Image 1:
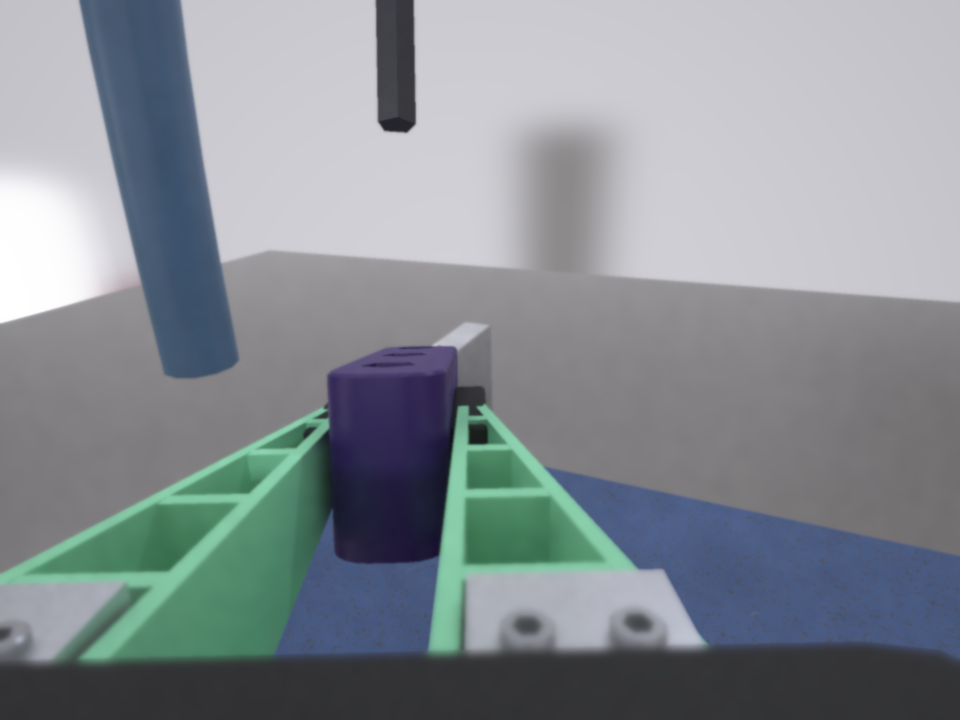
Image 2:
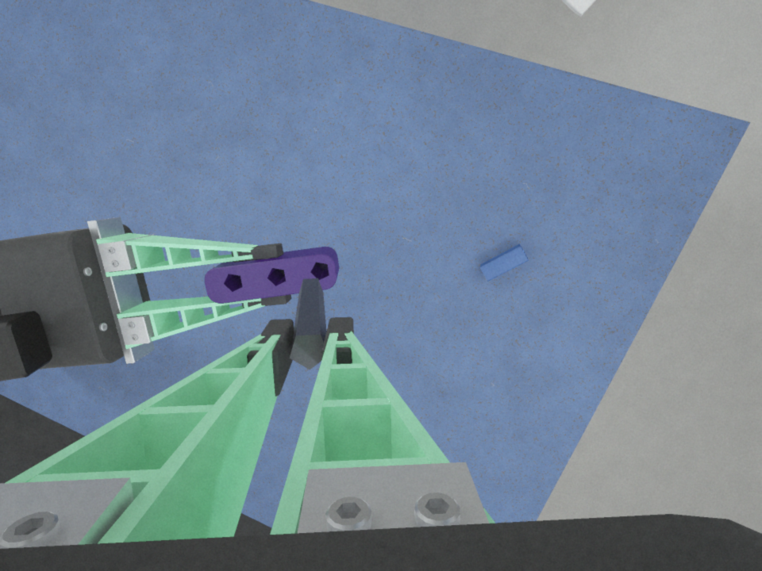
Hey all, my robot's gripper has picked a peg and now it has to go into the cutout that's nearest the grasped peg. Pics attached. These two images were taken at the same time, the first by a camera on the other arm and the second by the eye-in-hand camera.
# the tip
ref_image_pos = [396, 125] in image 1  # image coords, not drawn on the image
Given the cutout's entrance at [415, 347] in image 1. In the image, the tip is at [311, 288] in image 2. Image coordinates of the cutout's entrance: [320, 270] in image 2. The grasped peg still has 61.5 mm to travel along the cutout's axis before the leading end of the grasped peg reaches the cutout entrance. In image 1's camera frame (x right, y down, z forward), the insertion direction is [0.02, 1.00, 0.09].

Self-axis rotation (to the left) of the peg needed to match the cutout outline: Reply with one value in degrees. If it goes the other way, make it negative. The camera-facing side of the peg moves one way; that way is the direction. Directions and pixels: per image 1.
11
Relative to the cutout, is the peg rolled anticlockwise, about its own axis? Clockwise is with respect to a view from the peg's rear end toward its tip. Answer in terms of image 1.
Yes
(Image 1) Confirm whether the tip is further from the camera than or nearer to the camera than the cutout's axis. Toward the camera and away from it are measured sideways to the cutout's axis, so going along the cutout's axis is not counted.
Further
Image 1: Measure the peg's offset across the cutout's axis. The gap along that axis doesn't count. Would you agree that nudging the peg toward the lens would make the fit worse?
No
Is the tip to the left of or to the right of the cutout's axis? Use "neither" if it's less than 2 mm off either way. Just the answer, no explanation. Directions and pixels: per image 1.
Left
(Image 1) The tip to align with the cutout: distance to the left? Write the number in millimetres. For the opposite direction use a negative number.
-3.6
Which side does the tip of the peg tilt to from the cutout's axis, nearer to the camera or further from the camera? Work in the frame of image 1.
Nearer
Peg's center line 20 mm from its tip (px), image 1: [395, 53]
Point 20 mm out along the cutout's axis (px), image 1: [413, 276]
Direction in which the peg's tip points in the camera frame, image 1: [0.02, 1.00, -0.01]
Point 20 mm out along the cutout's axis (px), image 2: [317, 278]
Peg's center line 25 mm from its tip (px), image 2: [310, 302]
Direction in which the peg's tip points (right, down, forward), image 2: [-0.14, -0.21, 0.97]
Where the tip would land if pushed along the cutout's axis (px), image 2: [322, 263]
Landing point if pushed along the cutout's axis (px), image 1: [403, 347]
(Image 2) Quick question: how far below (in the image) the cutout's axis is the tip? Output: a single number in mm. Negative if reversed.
-4.0
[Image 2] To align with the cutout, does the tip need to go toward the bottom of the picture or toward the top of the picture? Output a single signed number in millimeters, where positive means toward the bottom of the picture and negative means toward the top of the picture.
4.0
